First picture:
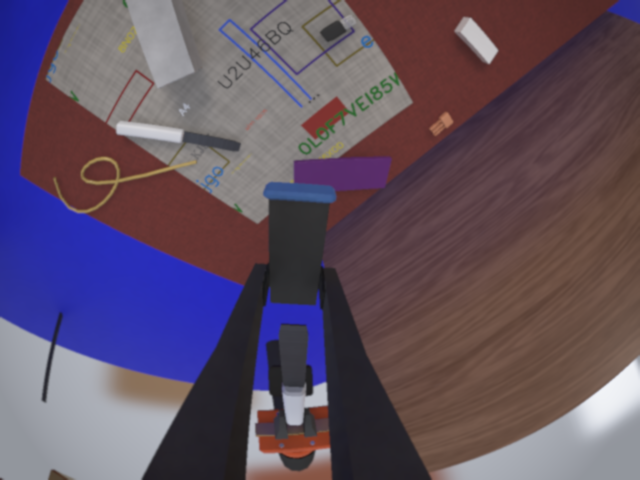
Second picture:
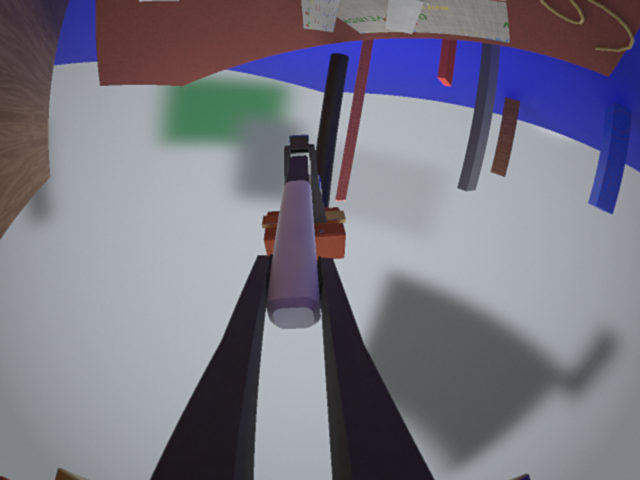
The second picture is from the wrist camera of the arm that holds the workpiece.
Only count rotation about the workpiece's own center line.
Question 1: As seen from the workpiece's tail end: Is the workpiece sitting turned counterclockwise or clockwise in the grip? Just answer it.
counterclockwise
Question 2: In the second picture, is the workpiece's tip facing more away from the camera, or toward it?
away
